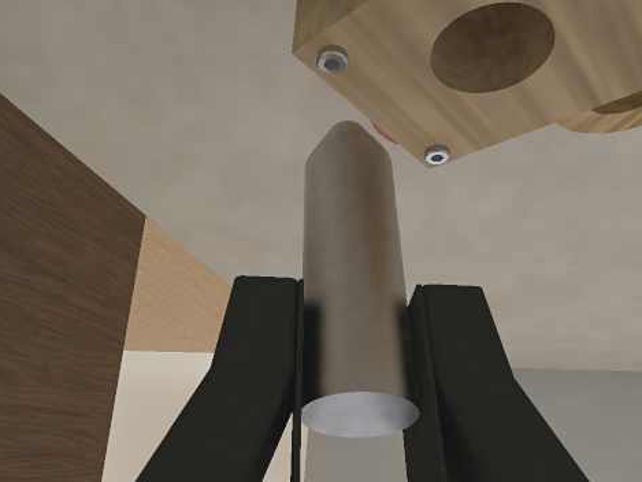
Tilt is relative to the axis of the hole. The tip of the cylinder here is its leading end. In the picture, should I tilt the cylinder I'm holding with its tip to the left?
No
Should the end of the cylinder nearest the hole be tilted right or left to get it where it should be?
right
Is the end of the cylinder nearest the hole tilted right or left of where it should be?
left
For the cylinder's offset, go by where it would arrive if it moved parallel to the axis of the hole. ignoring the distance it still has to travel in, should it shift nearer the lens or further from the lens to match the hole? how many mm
nearer the lens, 10.9 mm
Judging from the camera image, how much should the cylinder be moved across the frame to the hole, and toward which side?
26.8 mm toward the right
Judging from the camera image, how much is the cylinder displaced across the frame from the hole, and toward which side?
26.8 mm toward the left
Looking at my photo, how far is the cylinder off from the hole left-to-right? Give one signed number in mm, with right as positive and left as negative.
-26.8 mm
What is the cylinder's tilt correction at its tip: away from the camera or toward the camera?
The tip needs 17° toward the camera.
